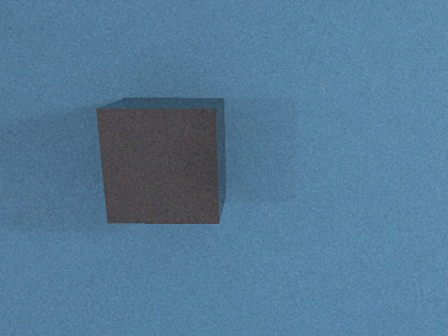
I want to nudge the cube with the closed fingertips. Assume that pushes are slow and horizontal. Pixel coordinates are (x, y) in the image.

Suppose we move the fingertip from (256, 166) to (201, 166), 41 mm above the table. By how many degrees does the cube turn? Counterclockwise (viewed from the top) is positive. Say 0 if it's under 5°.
0
